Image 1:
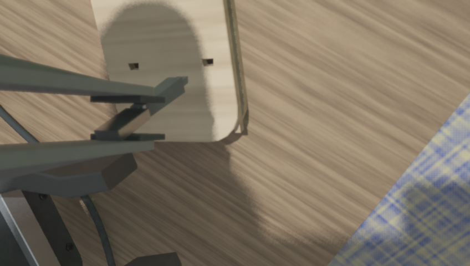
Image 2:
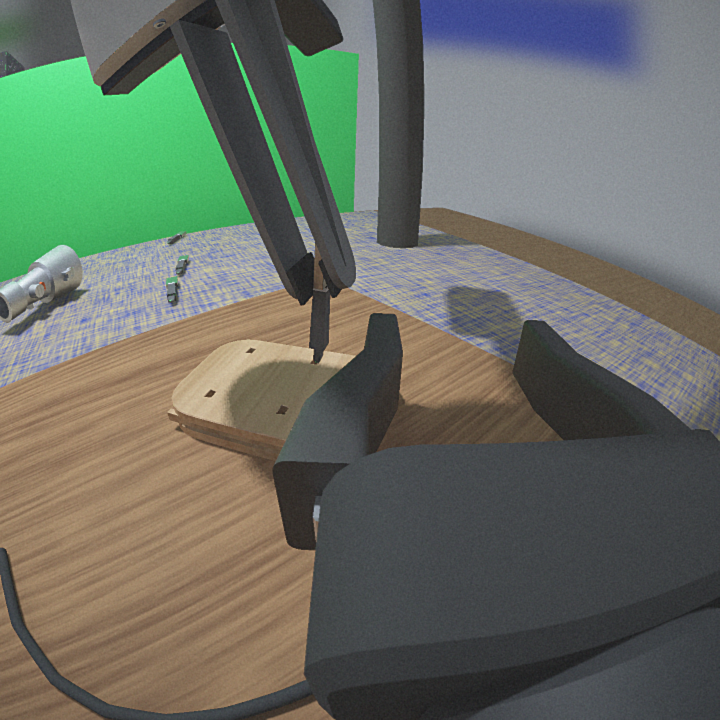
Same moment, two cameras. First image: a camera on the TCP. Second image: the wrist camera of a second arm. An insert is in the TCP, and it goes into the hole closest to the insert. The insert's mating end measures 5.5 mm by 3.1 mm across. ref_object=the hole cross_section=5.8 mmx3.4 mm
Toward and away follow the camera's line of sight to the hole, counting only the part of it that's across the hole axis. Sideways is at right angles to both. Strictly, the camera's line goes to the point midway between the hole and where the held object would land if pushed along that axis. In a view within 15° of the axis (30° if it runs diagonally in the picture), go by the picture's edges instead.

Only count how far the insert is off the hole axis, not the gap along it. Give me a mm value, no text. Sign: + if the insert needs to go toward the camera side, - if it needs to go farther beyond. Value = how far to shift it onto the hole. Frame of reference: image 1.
10.2
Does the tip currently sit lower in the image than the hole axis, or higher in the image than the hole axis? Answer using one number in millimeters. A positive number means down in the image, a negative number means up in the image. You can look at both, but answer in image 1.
0.6
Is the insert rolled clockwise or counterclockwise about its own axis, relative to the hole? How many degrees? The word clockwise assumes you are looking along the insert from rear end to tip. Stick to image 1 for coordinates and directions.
0 degrees
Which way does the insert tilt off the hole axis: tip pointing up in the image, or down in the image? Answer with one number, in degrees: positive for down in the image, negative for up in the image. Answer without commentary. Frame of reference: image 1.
-3
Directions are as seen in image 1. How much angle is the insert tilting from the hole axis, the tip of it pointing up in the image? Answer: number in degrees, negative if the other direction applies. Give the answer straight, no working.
3
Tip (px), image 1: [186, 77]
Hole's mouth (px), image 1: [207, 62]
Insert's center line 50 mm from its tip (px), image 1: [120, 126]
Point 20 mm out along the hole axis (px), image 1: [188, 74]
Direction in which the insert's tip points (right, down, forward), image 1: [0.38, -0.45, 0.81]
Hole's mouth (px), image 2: [315, 361]
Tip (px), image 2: [318, 362]
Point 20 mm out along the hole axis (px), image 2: [314, 324]
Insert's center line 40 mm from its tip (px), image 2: [322, 281]
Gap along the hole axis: 5.8 mm
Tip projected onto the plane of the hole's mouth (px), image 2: [318, 372]
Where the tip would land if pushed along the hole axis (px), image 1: [191, 74]
